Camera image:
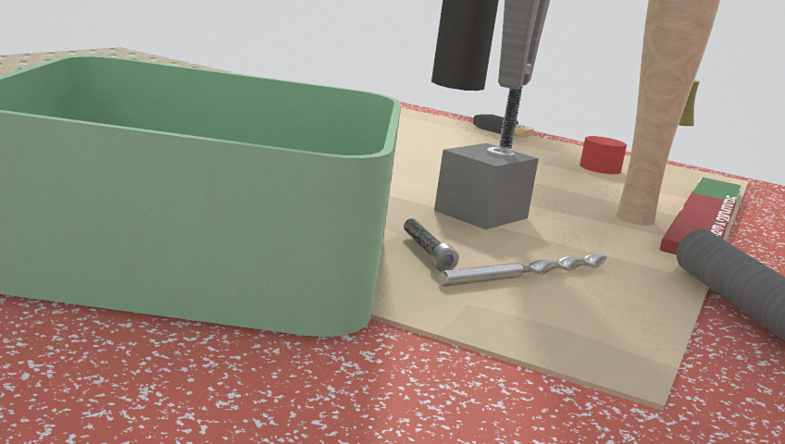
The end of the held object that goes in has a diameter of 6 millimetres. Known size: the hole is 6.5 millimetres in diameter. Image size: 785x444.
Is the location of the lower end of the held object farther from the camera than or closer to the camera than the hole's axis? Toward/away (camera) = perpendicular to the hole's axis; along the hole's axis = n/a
Farther
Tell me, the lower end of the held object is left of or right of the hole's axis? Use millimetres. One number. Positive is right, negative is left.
1.7
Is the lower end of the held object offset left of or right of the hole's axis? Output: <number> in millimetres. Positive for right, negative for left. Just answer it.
1.7
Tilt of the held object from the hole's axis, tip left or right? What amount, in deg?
0°
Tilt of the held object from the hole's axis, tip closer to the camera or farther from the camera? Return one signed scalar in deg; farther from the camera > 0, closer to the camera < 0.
-1
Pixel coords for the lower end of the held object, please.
x=505, y=147
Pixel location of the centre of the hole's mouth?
x=500, y=150
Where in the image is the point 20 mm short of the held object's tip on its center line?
x=513, y=101
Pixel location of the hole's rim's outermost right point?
x=508, y=151
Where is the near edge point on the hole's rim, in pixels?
x=500, y=152
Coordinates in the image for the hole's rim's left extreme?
x=493, y=149
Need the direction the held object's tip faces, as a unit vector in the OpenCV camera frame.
[-0.13, 0.95, 0.29]
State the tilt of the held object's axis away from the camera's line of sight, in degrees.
79°
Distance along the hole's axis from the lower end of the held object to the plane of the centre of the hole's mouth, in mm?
0.2 mm
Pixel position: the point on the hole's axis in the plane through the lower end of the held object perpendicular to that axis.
x=500, y=150
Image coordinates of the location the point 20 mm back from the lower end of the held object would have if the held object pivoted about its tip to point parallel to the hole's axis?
x=513, y=101
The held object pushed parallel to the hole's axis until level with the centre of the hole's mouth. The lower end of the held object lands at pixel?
x=505, y=147
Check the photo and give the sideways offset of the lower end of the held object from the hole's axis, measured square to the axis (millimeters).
7.3 mm
